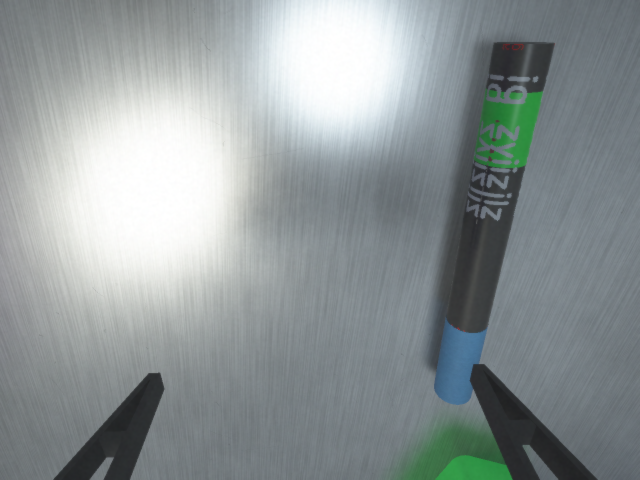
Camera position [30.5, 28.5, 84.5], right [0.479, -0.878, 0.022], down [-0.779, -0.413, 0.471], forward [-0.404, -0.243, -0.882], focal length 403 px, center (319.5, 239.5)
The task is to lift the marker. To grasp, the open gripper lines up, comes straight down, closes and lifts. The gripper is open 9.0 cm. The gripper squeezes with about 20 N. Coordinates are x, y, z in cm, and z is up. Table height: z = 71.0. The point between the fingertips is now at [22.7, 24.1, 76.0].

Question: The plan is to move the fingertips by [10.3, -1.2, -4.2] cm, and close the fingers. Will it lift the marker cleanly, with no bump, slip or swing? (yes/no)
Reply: yes
